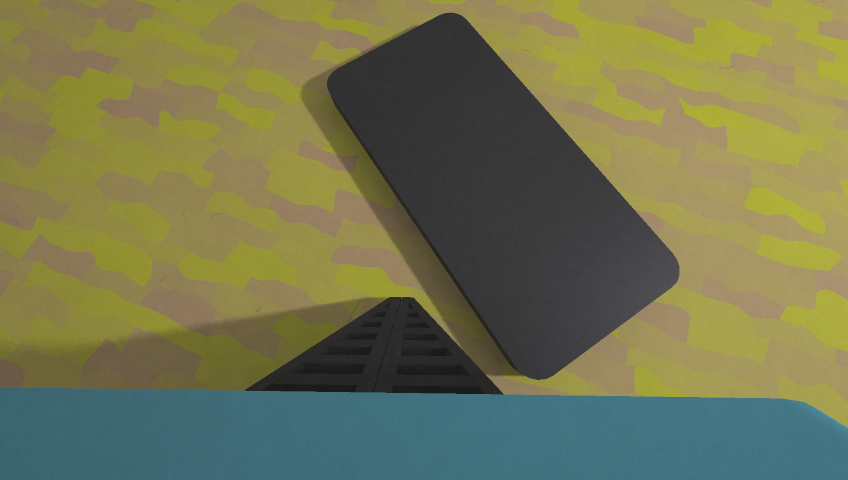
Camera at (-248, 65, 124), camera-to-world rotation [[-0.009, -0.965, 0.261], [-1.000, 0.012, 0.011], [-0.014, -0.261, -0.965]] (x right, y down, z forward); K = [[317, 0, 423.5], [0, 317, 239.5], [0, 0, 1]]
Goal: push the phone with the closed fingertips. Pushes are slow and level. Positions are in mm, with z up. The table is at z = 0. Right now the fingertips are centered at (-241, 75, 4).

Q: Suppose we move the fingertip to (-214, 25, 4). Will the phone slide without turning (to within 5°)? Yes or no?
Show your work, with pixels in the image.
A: The push goes from (401, 306) to (531, 235).
In the image, it goes mostly right.
The center of mass is at (485, 171).
The push's line passes below the center of mass.
Pushing right, below the center of mass, turns it counterclockwise.
Answer: No
